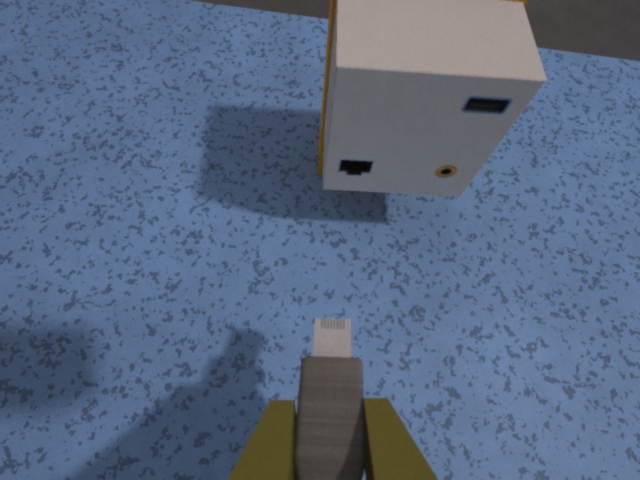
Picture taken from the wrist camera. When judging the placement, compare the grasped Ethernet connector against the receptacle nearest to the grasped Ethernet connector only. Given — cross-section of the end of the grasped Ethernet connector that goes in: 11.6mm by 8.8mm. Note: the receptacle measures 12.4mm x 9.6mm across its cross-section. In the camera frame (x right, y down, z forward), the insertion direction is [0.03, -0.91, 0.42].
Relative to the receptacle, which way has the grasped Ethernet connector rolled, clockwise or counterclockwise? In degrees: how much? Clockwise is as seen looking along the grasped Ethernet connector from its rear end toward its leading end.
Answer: 5 degrees counterclockwise
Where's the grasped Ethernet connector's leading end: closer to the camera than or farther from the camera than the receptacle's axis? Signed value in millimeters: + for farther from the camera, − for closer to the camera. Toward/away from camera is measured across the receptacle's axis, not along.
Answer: 1.5
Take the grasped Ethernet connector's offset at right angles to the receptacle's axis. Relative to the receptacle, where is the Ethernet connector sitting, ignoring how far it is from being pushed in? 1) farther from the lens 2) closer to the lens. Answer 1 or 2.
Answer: 1
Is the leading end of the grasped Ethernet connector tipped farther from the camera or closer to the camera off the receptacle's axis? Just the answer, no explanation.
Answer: farther
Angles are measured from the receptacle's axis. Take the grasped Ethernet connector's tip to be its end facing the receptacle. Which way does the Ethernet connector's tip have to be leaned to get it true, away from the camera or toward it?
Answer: Toward
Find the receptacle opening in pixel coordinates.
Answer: (355, 166)
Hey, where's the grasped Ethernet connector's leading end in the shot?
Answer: (332, 323)
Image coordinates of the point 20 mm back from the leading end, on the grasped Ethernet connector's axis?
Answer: (331, 382)
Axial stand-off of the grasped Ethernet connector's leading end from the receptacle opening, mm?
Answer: 62.1 mm
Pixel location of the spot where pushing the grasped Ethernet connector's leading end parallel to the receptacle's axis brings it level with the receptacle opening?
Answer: (335, 168)
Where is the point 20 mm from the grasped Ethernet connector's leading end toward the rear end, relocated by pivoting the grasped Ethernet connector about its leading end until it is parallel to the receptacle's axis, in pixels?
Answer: (331, 388)
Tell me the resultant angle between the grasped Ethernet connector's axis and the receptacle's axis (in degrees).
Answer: 20
